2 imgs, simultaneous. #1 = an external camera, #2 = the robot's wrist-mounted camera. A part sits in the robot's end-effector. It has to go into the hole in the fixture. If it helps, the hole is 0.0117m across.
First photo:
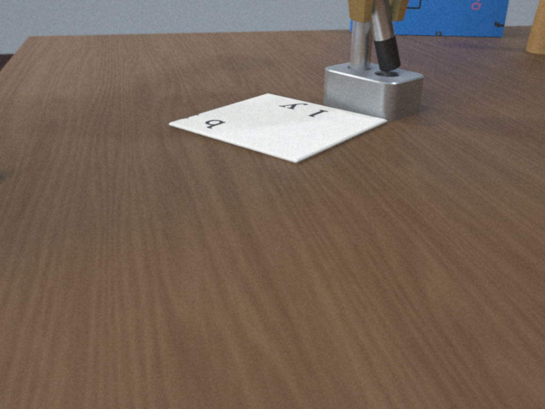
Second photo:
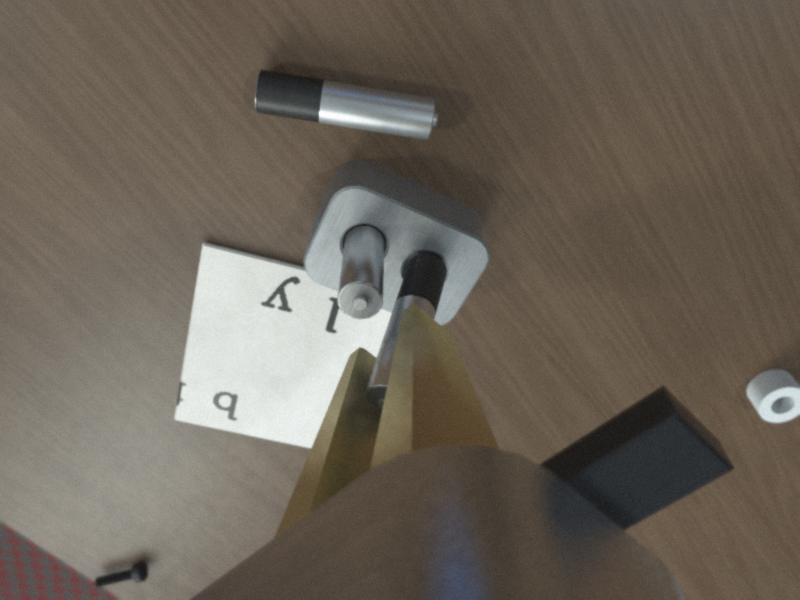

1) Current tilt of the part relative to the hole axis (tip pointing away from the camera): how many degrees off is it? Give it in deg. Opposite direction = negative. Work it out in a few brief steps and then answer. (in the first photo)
If it were straight, the part would be seen about 78° from end-on
It's seen about 69° from end-on
Its back end leans 78 - 69 = 9° nearer to the camera, so its tip points further from the camera
Answer: 9

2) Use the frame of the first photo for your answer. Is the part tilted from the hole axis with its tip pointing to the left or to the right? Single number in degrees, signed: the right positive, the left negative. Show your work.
Tip at [390, 67]
30 mm back along its center line: [378, 7]
If it were straight, that would be at [396, 3]
The difference has a component of 17.9 px to the left
At about 2.16 px/mm, that's 17.9 / 2.16 = 8.3 mm
Its back end leans asin(8.3 / 30) = 16° that way, so its tip points to the right
Answer: 16

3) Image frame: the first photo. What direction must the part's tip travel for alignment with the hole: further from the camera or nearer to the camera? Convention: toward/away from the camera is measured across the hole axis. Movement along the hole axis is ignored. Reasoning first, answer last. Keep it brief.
The first photo: tip at [390, 67], hole at [387, 73]
The second photo: tip at [427, 268], hole at [424, 270]
Let g be the gap along the axis, d the offset away from the first photo's camera, and s the offset to the right in the first photo
s ≈ 1.1 mm
In the first photo it looks 3.2 mm out along the axis: 0.98 g + 0.21 d = 3.2
In the second photo it looks -0.6 mm out along the axis: 0.5 g - 0.86 d - 0.09 s = -0.6
Solving: g = 2.8 mm, d = 2.2 mm
Answer: Nearer

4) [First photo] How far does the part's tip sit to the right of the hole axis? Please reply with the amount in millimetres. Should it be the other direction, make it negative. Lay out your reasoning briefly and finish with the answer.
Tip at [390, 67], hole at [387, 73]
Gap along the axis ≈ 2.8 mm
Pushed straight in, it lands at [389, 73]
Its miss has a component of 2.2 px to the right
Scale that way ≈ 2.06 px/mm
Offset = 2.2 / 2.06 = 1.1 mm
Answer: 1.1
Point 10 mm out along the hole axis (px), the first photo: [389, 53]
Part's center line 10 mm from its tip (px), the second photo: [419, 294]
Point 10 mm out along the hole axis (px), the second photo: [426, 290]
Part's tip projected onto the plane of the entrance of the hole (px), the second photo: [427, 262]

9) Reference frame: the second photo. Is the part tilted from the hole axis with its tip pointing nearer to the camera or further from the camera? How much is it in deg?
12° nearer

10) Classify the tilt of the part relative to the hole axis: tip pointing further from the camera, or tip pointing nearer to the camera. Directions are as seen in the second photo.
Nearer
